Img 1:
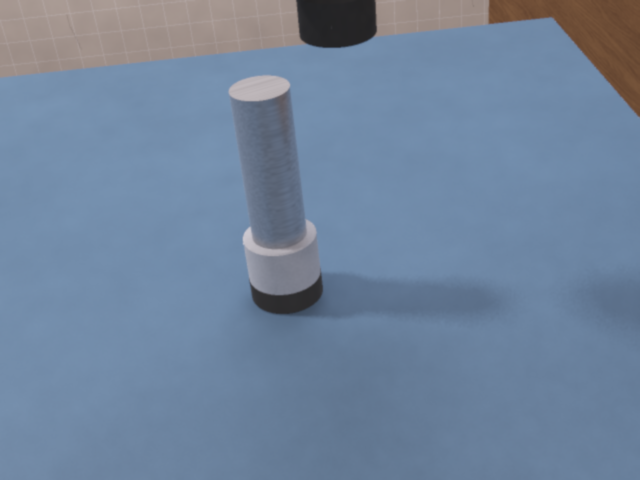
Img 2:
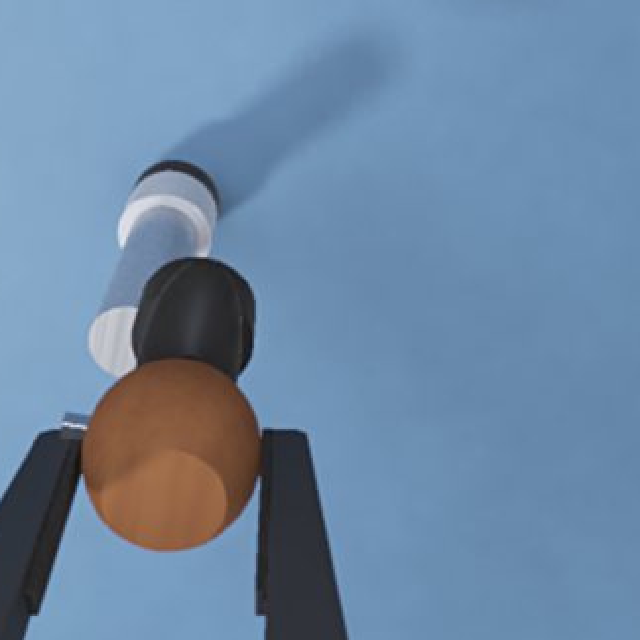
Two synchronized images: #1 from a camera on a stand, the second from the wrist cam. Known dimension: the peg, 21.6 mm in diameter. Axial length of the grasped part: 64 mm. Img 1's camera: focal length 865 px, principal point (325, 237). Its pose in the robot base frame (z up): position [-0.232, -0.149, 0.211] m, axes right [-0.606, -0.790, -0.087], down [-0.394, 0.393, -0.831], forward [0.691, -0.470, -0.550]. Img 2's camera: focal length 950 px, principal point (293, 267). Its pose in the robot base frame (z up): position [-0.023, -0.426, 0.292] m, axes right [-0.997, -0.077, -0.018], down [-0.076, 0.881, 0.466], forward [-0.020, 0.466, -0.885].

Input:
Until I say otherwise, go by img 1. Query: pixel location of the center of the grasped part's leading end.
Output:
(338, 33)
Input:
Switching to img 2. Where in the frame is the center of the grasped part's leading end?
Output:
(198, 307)
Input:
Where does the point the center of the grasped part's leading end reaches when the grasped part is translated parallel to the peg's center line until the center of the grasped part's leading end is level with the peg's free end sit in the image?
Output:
(206, 270)
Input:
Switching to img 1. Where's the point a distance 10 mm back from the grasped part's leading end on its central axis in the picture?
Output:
(336, 4)
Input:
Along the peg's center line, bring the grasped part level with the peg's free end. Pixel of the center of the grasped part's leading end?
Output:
(342, 82)
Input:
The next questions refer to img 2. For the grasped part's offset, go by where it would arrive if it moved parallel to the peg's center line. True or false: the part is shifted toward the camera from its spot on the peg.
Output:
True
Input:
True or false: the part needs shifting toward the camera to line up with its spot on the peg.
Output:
False
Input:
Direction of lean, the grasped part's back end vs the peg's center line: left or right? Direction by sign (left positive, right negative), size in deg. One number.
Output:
-1
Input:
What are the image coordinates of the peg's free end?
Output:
(130, 344)
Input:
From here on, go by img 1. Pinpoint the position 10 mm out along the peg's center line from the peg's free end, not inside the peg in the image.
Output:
(255, 61)
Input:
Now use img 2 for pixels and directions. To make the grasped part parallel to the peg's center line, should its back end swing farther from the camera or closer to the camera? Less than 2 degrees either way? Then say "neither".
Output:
neither
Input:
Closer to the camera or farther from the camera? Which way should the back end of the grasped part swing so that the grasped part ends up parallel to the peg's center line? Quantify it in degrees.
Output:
0 degrees
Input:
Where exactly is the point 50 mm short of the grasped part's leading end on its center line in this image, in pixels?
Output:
(173, 448)
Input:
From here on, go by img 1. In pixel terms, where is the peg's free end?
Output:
(259, 88)
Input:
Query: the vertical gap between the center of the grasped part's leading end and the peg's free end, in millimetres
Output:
17.6 mm
